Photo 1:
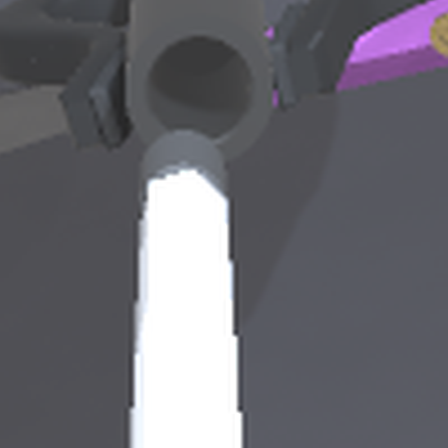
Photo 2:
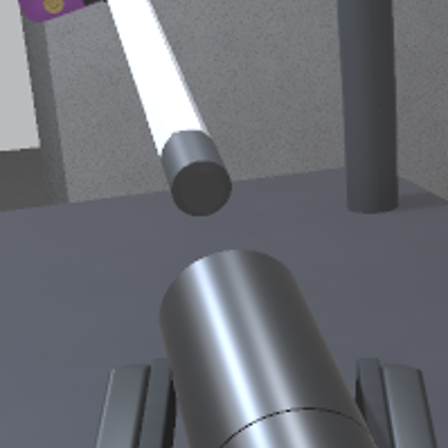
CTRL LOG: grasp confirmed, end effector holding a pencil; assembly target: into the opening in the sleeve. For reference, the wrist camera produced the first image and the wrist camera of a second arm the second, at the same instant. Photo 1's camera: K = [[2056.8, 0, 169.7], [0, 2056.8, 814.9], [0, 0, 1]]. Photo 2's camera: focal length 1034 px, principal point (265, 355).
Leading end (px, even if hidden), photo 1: (182, 168)
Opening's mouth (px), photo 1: (199, 92)
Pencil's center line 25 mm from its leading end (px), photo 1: (183, 273)
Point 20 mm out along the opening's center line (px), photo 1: (201, 157)
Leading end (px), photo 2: (203, 192)
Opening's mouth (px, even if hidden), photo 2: (232, 314)
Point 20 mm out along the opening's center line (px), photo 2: (198, 220)
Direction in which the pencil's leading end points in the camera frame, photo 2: [0.22, 0.56, -0.80]
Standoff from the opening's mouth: 24.8 mm
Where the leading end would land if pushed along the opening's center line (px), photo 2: (246, 304)
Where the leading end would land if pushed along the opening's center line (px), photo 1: (182, 86)

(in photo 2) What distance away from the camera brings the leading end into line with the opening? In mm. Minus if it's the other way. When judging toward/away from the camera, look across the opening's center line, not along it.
0.6

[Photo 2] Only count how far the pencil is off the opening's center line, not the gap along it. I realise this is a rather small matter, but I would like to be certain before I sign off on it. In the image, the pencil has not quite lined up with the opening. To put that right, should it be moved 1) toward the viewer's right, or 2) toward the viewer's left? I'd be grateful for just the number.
2

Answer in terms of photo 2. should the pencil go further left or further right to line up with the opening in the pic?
further left

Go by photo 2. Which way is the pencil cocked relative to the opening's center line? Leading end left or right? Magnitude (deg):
0°

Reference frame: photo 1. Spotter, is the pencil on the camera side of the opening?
Yes

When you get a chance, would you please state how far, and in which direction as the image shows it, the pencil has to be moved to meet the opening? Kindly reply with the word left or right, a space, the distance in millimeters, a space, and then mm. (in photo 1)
right 1.6 mm
